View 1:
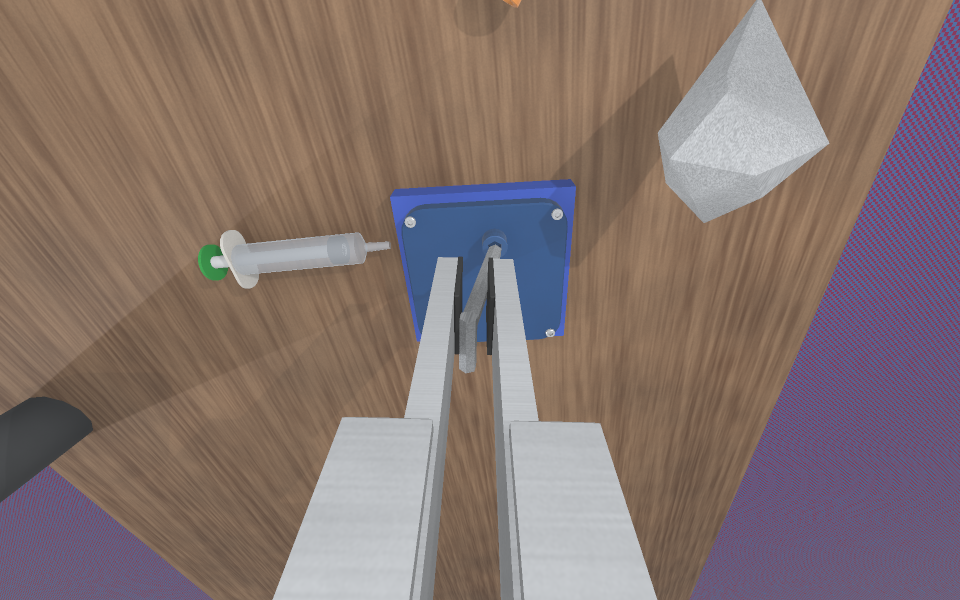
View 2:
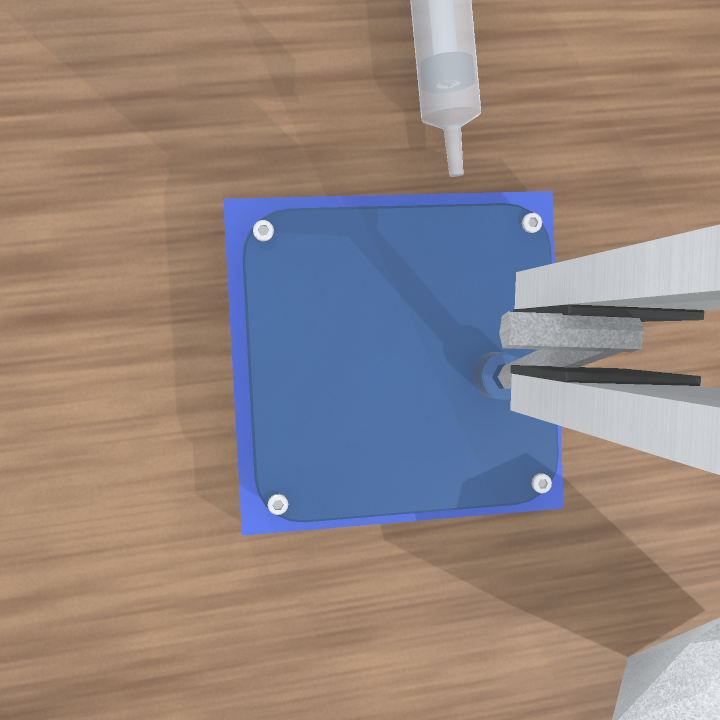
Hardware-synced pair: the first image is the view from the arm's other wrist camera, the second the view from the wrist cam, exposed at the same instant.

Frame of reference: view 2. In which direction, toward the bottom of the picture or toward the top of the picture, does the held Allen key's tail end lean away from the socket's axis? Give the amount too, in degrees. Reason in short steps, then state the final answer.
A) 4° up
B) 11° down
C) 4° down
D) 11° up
Tip at (509, 377)
50 mm back along its center line: (601, 340)
If it were straight, that would be at (606, 394)
The difference has a component of 52.9 px toward the top of the picture
At about 5.66 px/mm, that's 52.9 / 5.66 = 9.3 mm
Its tail end leans asin(9.3 / 50) = 11° that way, so its tip points toward the bottom of the picture
Final answer: D
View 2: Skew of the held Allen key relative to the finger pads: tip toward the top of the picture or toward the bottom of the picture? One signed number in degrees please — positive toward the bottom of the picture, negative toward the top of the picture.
11
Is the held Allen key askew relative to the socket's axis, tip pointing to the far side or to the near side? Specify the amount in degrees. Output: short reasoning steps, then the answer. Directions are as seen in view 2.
Tip at (509, 377)
50 mm back along its center line: (601, 340)
If it were straight, that would be at (606, 394)
The difference has a component of 11.9 px to the near side
At about 5.34 px/mm, that's 11.9 / 5.34 = 2.2 mm
Its tail end leans asin(2.2 / 50) = 3° that way, so its tip points to the far side
Final answer: 3° to the far side
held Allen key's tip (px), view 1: (495, 250)
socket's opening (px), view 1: (494, 248)
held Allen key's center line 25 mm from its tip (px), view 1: (485, 278)
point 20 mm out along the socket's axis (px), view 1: (496, 268)
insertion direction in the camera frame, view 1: [0.01, -0.54, 0.84]
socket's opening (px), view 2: (505, 376)
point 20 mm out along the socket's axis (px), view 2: (535, 381)
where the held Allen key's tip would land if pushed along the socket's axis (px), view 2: (505, 376)
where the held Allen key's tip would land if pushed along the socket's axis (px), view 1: (495, 247)
